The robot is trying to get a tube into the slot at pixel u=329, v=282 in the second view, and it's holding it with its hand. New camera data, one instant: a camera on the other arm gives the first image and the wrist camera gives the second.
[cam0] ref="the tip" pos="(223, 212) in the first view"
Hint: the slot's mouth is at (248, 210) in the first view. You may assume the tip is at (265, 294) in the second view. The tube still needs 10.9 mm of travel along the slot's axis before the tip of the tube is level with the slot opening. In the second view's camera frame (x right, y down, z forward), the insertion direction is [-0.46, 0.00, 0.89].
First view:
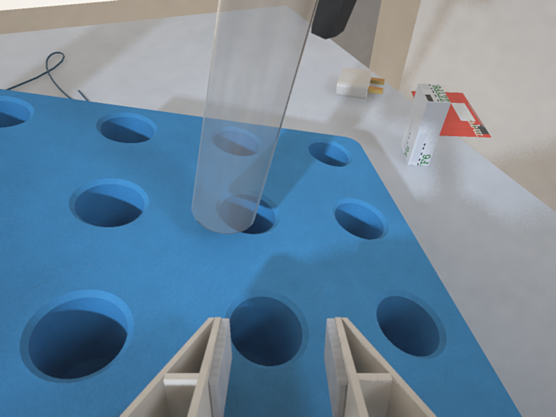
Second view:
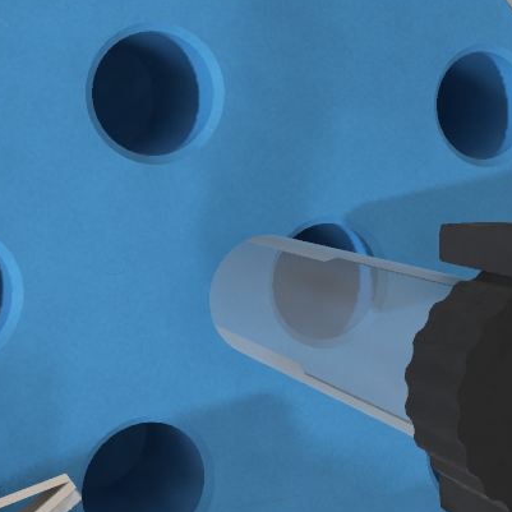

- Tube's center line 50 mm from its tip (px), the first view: (250, 86)
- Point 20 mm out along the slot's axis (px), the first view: (258, 173)
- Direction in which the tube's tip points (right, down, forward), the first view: [-0.25, 0.73, 0.64]
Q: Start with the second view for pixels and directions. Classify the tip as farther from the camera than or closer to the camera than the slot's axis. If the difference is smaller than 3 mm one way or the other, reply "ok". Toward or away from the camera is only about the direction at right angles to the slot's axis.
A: Closer
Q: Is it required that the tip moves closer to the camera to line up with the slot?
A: No
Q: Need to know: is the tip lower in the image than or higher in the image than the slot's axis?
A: Lower
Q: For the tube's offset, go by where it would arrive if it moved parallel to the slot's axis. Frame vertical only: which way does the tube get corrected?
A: Toward the top
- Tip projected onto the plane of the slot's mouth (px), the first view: (219, 232)
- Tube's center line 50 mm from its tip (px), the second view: (386, 337)
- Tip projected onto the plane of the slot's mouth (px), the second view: (244, 287)
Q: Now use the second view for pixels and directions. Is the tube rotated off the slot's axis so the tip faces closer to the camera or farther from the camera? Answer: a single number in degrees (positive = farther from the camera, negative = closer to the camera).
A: 0.0
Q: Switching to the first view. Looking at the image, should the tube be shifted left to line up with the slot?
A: No
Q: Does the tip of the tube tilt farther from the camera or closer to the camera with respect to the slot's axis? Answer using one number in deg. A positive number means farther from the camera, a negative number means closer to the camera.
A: 0.0
